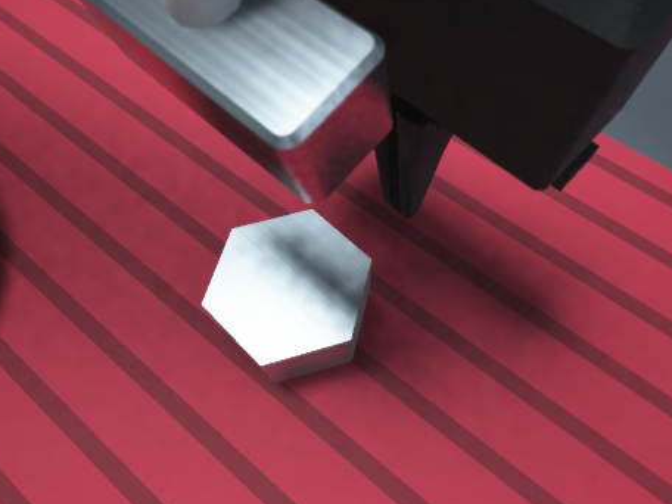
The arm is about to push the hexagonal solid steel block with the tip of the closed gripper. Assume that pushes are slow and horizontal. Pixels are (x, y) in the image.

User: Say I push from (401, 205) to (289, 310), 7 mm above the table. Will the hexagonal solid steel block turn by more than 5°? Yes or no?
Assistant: No
